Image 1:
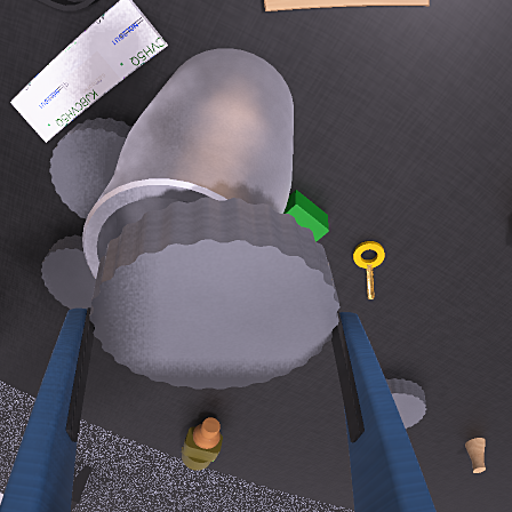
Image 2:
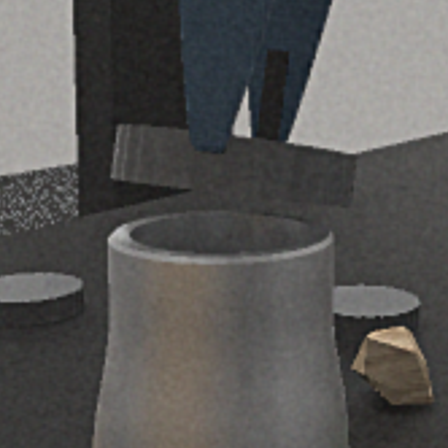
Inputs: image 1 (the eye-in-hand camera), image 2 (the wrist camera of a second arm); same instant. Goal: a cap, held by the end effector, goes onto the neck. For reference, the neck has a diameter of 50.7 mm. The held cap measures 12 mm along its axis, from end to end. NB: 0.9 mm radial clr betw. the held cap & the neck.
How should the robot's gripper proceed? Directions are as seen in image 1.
Swing the cap's back end 12 deg left and 3 deg toward the camera, pivoting on its leading end. Shift the cap 11.8 mm left and 2.8 mm away from the camera. Then guide it straight on.
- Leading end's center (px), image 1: (214, 289)
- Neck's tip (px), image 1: (172, 265)
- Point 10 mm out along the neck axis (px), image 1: (162, 292)
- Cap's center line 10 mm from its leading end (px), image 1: (215, 322)
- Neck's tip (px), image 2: (222, 231)
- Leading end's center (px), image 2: (232, 193)
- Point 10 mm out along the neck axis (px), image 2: (222, 188)
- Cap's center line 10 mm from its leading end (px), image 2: (237, 151)
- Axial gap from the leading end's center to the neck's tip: 6.7 mm
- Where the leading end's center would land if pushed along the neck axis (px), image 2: (232, 220)
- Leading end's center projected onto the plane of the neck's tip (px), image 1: (218, 271)
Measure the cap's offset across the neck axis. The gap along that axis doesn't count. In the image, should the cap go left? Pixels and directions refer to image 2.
Yes
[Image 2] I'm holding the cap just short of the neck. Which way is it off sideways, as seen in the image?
Right.
